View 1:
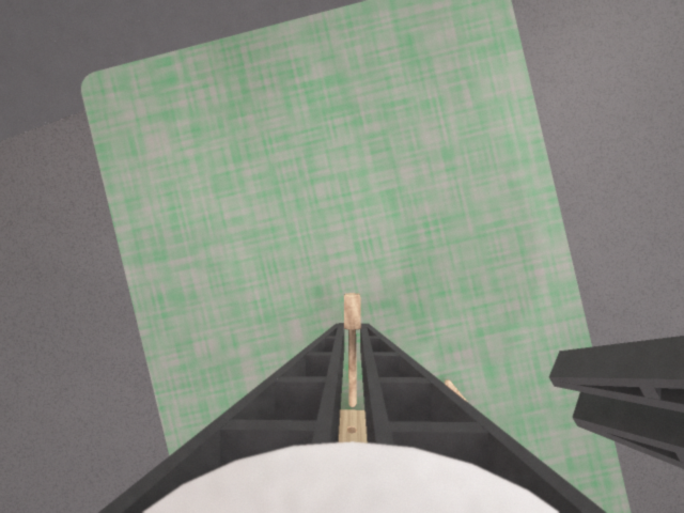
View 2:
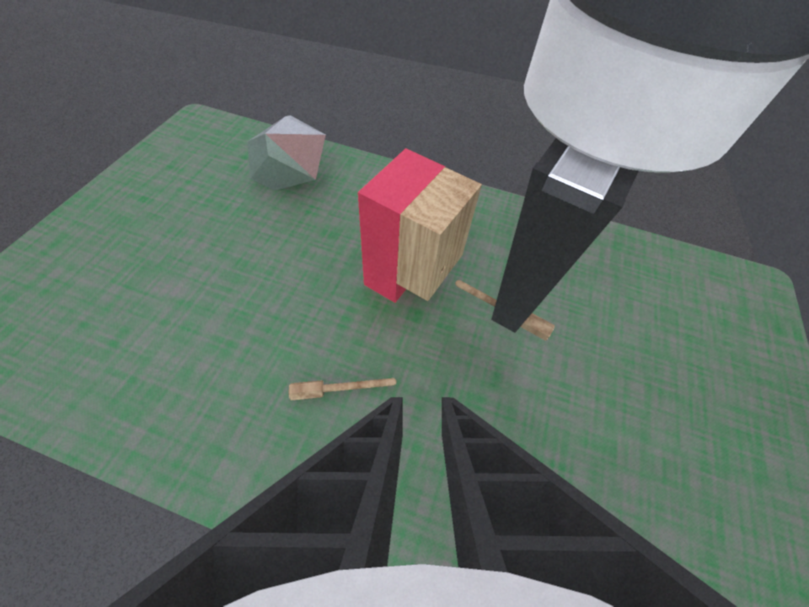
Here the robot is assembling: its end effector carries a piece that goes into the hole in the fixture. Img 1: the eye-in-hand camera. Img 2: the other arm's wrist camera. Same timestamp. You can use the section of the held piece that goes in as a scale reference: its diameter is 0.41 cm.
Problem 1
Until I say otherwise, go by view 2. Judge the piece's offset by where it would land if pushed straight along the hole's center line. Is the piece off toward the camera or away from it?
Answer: away

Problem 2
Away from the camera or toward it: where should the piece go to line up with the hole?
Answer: Toward it

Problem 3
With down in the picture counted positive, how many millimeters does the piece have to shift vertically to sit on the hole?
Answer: -3 mm

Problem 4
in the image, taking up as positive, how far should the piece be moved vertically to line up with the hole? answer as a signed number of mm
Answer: +3 mm
